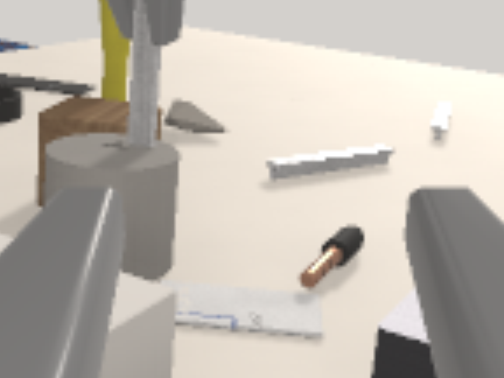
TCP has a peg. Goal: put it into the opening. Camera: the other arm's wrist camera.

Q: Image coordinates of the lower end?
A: (144, 145)
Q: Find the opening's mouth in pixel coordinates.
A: (118, 145)
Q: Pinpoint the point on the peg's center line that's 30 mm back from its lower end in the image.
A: (148, 64)
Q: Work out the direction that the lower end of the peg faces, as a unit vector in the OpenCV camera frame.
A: [-0.08, 0.96, 0.25]
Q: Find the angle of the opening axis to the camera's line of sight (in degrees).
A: 75°
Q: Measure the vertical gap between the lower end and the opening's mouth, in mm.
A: 0.1 mm
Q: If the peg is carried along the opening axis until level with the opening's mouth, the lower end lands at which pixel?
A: (144, 145)
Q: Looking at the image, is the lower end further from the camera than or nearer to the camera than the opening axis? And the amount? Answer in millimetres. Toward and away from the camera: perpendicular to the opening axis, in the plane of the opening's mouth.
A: Hard to tell from this view: probably between 16.0 mm nearer and 5.0 mm further. I'd look again from closer, or from another side.
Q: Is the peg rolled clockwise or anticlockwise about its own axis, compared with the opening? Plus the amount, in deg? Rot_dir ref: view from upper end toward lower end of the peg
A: Hard to tell from this view: probably between 55° clockwise and 12° anticlockwise. I'd look again from closer, or from another side.
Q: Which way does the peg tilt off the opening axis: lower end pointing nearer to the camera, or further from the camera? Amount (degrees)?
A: Unclear from this view: probably between 21° nearer and 9° further. I'd look again from closer, or from another side.
